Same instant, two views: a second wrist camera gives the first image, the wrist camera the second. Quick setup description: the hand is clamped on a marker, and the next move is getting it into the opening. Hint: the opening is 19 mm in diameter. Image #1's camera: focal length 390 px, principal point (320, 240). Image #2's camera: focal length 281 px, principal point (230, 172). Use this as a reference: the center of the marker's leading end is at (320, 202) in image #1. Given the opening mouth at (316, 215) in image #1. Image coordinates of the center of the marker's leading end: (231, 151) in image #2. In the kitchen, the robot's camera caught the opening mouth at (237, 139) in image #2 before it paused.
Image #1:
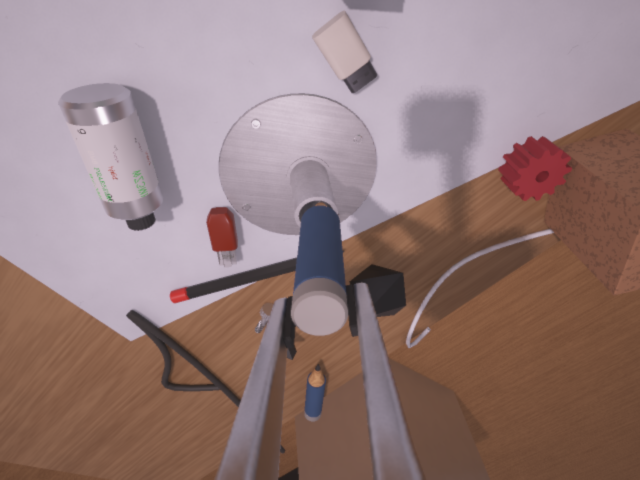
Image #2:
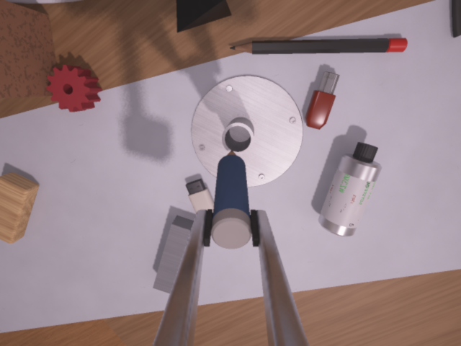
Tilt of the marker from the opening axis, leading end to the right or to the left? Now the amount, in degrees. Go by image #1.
5° right
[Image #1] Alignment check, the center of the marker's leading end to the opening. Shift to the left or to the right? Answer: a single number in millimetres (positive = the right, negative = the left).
-3.6
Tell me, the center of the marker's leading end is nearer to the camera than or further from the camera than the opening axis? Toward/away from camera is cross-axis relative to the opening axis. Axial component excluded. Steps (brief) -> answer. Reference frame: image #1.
Leading end at (320, 202), opening at (316, 215)
Gap along the axis ≈ 2.2 mm
Pushed straight in, it lands at (320, 200)
Its miss has a component of 14.0 px nearer to the camera
Scale that way ≈ 1.55 px/mm
Offset = 14.0 / 1.55 = 9.0 mm
Final answer: nearer
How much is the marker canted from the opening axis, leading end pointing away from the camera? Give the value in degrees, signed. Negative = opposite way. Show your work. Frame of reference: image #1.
Leading end at (320, 202)
50 mm back along its center line: (320, 251)
If it were straight, that would be at (335, 268)
The difference has a component of 17.7 px nearer to the camera
At about 1.78 px/mm, that's 17.7 / 1.78 = 9.9 mm
Its tail end leans asin(9.9 / 50) = 11° that way, so its leading end points further from the camera
Final answer: 11
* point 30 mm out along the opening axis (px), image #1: (323, 251)
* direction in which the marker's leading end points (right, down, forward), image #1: [0.01, -0.48, 0.88]
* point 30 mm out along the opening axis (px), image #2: (234, 147)
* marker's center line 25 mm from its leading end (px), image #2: (231, 167)
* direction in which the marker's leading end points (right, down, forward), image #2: [0.01, -0.48, 0.88]
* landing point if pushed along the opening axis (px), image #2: (231, 150)
